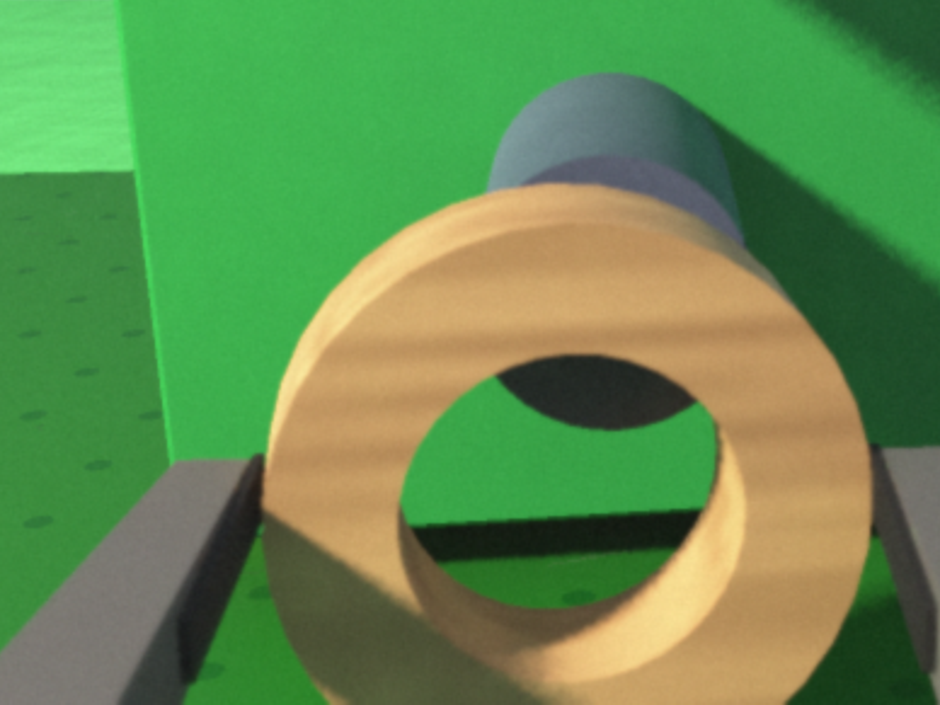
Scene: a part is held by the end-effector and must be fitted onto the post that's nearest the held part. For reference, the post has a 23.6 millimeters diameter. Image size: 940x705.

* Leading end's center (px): (556, 458)
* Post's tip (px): (609, 295)
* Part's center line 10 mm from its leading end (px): (569, 507)
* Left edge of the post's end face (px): (465, 289)
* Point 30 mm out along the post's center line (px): (609, 431)
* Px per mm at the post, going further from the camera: 11.7
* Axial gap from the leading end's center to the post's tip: 6 mm
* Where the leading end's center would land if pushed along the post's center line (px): (558, 430)
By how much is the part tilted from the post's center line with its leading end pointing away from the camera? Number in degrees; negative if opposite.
+1
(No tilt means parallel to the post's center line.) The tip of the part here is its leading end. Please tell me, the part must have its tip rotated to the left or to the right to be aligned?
To the right.
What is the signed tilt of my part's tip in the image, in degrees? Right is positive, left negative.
-7°
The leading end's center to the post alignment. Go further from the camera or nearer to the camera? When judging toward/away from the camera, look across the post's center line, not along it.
Nearer
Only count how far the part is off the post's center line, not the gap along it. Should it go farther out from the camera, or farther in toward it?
Farther in toward the camera, 12 mm.
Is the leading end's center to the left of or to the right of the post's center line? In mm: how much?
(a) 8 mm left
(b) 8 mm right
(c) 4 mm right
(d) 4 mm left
d
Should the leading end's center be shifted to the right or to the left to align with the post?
Right
